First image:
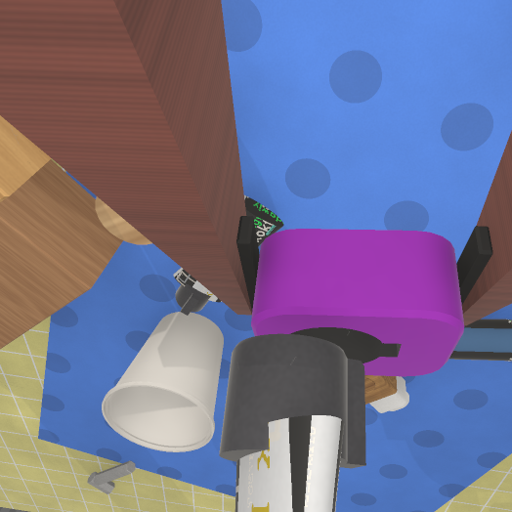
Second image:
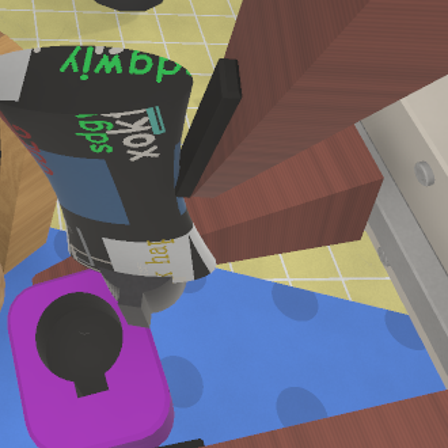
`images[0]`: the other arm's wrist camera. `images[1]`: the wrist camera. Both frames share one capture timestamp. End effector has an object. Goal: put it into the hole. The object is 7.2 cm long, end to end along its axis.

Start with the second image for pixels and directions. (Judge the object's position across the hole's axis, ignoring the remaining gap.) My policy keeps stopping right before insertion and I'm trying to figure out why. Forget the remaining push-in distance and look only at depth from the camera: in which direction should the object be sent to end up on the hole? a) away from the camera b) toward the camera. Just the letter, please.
b

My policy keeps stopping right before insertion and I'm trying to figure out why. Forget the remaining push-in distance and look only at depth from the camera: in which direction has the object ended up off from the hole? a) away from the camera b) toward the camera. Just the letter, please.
a

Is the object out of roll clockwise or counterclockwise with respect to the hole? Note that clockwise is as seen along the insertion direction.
clockwise

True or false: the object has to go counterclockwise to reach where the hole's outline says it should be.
True.

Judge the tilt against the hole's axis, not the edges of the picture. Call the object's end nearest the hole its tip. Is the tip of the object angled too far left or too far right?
Too far right
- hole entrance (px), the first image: (332, 348)
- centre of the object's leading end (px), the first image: (290, 353)
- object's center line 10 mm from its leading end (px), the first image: (285, 425)
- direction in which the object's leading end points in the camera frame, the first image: [0.04, -0.86, 0.50]
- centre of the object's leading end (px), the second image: (146, 274)
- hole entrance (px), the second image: (78, 335)
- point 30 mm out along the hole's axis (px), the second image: (51, 286)
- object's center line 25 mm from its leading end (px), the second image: (129, 227)
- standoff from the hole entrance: 8 mm
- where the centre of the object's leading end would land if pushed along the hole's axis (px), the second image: (149, 287)
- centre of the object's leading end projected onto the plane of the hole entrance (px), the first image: (293, 304)
